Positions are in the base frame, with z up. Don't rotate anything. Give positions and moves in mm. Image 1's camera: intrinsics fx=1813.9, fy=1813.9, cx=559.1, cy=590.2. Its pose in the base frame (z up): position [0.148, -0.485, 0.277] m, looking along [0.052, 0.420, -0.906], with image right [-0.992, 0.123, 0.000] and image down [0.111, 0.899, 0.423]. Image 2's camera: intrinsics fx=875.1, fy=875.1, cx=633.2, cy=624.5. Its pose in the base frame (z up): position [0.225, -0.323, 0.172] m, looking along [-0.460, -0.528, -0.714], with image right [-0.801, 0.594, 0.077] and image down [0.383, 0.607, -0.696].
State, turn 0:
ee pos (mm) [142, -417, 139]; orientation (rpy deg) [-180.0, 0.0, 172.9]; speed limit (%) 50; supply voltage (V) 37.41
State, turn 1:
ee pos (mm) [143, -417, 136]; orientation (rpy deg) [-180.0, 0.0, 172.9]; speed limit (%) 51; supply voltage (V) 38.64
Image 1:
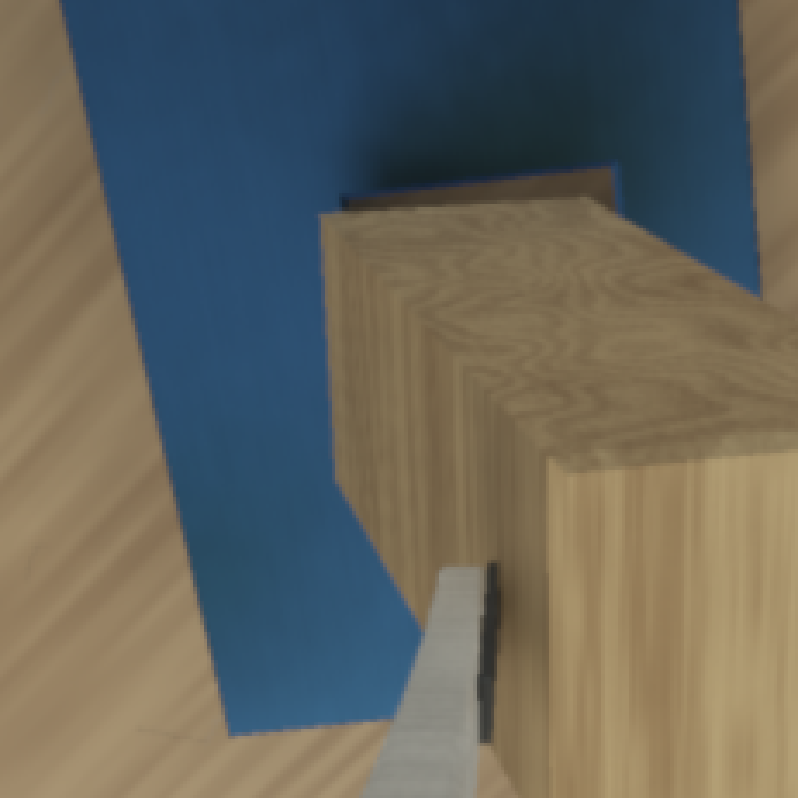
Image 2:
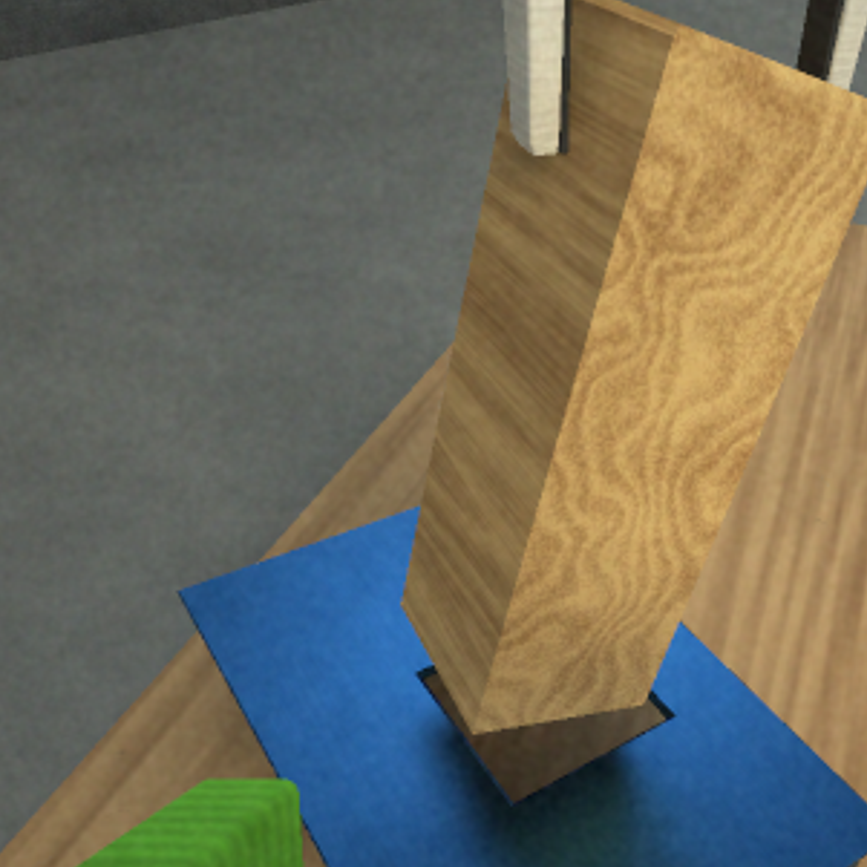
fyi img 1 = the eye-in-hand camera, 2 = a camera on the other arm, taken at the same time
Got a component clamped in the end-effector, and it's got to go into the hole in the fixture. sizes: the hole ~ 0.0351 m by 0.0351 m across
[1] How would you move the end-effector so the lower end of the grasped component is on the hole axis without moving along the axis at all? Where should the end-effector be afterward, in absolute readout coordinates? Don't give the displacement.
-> [138, -416, 136]
